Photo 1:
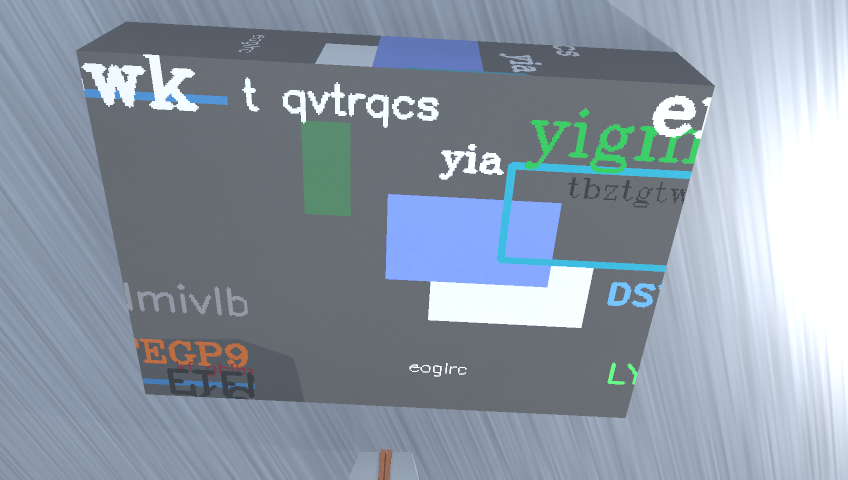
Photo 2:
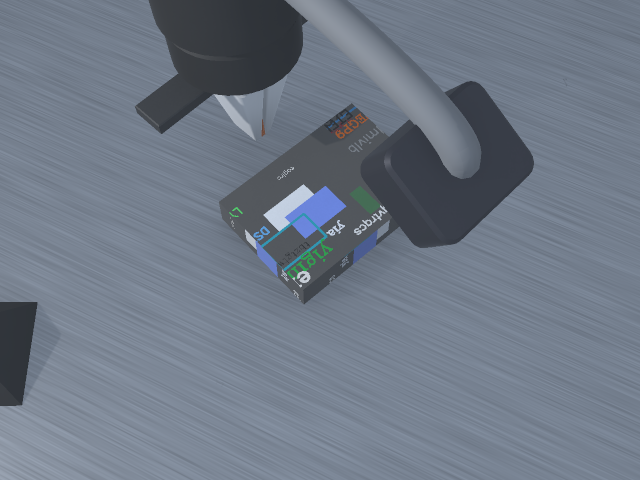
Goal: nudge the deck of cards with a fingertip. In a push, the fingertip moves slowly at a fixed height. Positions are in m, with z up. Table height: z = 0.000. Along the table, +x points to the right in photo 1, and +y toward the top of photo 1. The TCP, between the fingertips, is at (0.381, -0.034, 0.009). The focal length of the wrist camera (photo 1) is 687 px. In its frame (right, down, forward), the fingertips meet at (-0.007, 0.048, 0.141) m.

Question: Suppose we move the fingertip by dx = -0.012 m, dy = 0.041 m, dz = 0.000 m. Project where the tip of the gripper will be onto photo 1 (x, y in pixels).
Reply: (311, 312)

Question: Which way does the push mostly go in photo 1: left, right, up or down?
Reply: up

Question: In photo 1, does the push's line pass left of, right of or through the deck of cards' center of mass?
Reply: Left of it

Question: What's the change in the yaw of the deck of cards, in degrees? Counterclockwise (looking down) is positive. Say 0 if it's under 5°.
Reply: -16

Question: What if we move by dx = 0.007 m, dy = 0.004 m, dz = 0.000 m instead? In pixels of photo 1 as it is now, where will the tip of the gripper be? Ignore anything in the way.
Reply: (420, 462)
